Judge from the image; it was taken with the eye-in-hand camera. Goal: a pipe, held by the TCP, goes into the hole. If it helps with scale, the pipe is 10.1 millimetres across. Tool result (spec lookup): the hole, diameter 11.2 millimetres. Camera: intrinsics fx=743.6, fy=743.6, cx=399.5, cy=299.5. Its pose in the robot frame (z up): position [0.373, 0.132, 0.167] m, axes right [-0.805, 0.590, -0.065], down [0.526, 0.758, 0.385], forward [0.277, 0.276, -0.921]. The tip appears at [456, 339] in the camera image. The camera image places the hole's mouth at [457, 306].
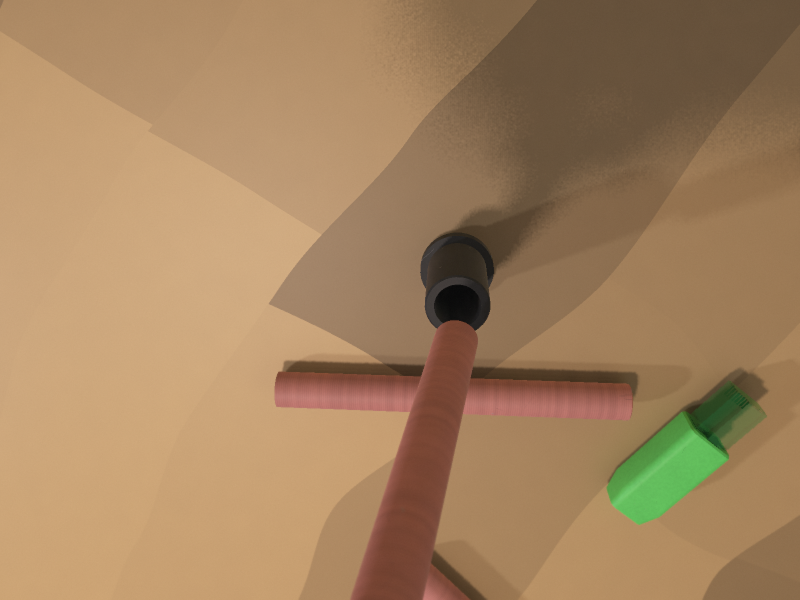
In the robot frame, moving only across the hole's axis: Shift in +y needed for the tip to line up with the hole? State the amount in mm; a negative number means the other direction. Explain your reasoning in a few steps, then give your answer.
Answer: Move right ≈ 0.4 mm, along [-0.83, 0.56, 0.00]
Move away from the camera ≈ -5.3 mm, along [0.56, 0.83, 0.00]
y: 0.4 × 0.56 + -5.3 × 0.83 = -4.2 mm
Answer: -4.2
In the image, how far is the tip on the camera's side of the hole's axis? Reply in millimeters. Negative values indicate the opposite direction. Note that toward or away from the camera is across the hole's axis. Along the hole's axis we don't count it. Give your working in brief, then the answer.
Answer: Tip at [456, 339], hole at [457, 306]
Gap along the axis ≈ 7.1 mm
Pushed straight in, it lands at [456, 326]
Its miss has a component of 20.2 px away from the camera
Scale that way ≈ 3.84 px/mm
Offset = 20.2 / 3.84 = 5.3 mm
Answer: -5.3
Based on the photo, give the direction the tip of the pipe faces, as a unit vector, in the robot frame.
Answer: [-0.16, 0.01, -0.99]
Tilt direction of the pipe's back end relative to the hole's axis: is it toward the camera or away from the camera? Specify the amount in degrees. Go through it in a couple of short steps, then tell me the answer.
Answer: If it were straight, the pipe would be seen about 26° from end-on
It's seen about 32° from end-on
Its back end leans 32 - 26 = 6° away from the camera, so its tip points toward the camera
Answer: away, 6°
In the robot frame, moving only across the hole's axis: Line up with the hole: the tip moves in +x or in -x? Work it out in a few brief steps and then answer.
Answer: Move right ≈ 0.4 mm, along [-0.83, 0.56, 0.00]
Move away from the camera ≈ -5.3 mm, along [0.56, 0.83, 0.00]
x: 0.4 × -0.83 + -5.3 × 0.56 = -3.3 mm
Answer: -x
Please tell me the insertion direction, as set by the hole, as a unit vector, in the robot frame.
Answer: [0.00, 0.00, -1.00]
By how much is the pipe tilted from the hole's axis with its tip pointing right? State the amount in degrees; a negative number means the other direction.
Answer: 8
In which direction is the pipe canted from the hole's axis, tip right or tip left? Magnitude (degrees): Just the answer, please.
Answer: right, 8°
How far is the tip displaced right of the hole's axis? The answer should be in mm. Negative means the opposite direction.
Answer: -0.4
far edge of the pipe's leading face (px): [456, 358]
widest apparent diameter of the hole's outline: 47 px
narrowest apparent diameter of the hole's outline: 43 px
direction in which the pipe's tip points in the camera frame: [0.20, -0.46, 0.86]
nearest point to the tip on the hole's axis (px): [457, 318]
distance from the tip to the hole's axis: 5.3 mm
